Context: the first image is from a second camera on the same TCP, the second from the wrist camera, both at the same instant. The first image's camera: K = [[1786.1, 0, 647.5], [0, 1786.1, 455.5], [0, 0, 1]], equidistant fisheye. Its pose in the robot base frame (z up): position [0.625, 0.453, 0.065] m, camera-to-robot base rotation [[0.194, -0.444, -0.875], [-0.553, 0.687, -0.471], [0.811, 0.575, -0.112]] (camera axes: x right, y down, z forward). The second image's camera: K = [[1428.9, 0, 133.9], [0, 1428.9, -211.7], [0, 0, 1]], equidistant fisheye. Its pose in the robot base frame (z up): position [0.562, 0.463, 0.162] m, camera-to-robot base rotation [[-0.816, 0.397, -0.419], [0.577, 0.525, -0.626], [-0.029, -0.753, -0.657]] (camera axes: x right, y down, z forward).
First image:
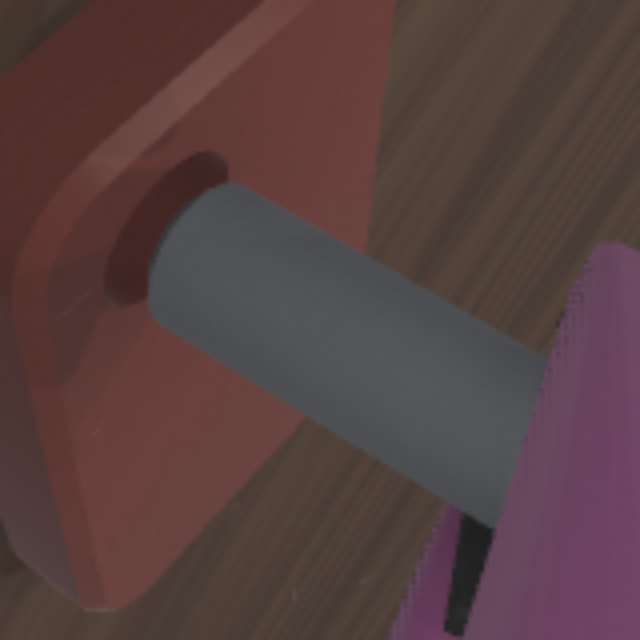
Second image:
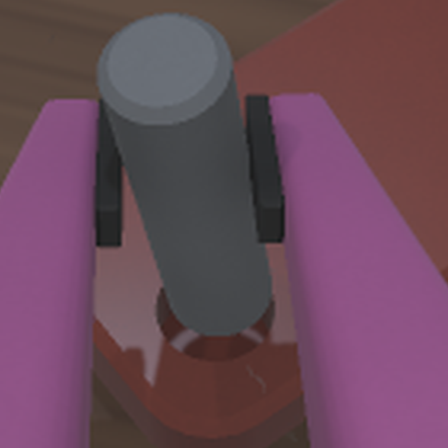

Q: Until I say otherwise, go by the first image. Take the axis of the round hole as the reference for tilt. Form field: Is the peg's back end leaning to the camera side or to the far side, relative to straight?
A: The back end leans 6° to the camera side.
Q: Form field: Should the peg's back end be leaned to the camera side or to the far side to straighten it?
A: The back end should be leaned 6° to the far side.
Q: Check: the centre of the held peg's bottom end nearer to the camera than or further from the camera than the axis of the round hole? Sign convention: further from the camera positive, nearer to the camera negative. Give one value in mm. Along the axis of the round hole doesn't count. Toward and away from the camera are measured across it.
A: 1
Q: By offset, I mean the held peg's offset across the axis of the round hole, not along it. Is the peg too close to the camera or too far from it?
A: Too far
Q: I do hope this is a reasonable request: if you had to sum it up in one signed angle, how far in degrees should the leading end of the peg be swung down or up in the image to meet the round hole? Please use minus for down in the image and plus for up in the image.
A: +5°
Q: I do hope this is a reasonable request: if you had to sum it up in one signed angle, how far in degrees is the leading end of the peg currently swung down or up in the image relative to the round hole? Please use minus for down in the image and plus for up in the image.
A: -5°
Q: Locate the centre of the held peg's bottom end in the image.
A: [190, 248]
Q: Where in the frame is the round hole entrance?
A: [166, 229]
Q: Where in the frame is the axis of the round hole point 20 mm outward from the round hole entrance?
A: [373, 380]
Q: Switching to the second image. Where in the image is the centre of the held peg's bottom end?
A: [221, 293]
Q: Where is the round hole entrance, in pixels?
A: [215, 308]
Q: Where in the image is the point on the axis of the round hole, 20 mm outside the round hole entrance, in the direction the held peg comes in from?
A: [218, 220]
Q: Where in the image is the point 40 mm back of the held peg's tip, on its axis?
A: [175, 113]
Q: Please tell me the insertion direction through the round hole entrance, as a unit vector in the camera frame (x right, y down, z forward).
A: [0.03, 0.75, 0.66]
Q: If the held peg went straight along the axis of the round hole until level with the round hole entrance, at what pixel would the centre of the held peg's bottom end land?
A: [220, 301]
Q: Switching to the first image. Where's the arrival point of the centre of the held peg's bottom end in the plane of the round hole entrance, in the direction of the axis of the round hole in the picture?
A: [170, 234]
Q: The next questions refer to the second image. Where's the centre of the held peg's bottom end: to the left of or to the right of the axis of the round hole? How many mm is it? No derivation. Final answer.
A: Right, 1 mm
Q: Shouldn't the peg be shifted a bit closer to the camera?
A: Yes
